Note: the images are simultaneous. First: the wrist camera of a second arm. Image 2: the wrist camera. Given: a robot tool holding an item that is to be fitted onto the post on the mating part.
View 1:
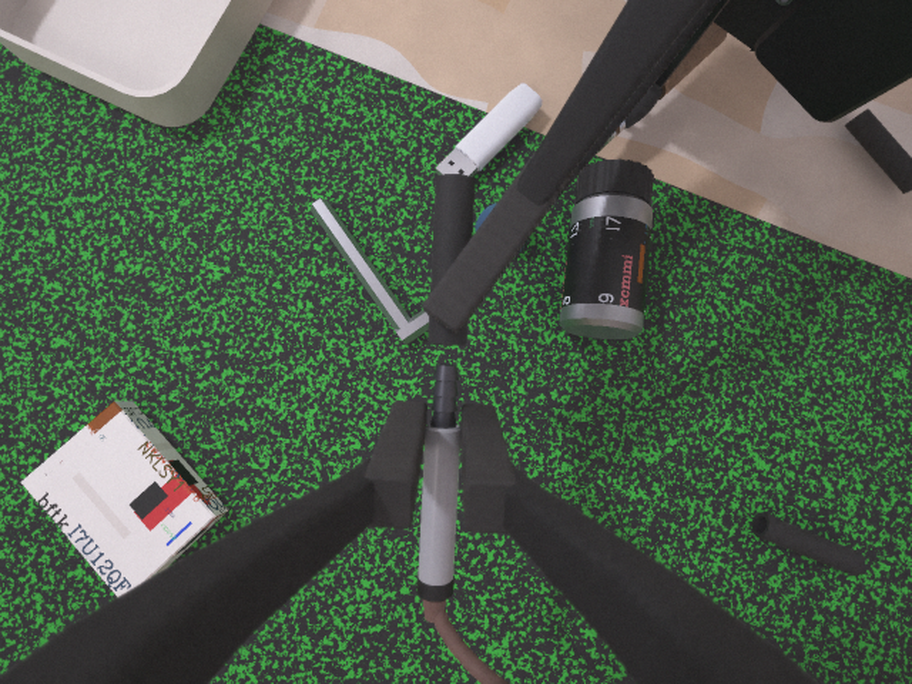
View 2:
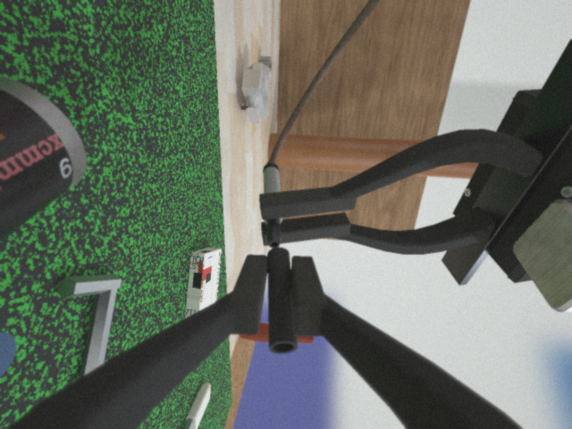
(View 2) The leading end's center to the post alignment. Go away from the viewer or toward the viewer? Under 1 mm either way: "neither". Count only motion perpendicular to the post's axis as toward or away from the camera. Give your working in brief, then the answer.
View 2: leading end at (278, 253), post at (274, 244)
View 1: leading end at (447, 344), post at (446, 364)
Let g be the gap along the axis, d the offset away from view 2's camera, and s the offset to the right in view 2
s ≈ 1.5 mm
In view 2 it looks 3.7 mm out along the axis: 0.75 g + 0.66 d - 0.01 s = 3.7
In view 1 it looks -0.1 mm across the axis (right is positive): -1.0 d + 0.02 s = -0.1
Solving: g = 4.8 mm, d = 0.1 mm
Final answer: neither
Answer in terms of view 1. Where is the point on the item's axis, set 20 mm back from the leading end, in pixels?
(451, 257)
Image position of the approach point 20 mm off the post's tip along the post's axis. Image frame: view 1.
(451, 279)
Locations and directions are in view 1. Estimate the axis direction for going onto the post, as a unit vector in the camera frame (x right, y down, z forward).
[-0.05, 1.00, 0.05]
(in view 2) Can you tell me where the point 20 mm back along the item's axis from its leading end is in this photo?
(280, 297)
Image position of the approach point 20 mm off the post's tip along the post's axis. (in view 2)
(275, 286)
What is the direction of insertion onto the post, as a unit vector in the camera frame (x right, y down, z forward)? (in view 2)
[-0.06, -0.68, 0.73]
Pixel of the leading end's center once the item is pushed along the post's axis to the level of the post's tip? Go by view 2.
(277, 244)
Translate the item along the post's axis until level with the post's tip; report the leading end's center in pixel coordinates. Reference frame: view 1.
(446, 365)
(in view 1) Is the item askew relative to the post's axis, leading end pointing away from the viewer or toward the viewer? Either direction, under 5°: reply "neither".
neither
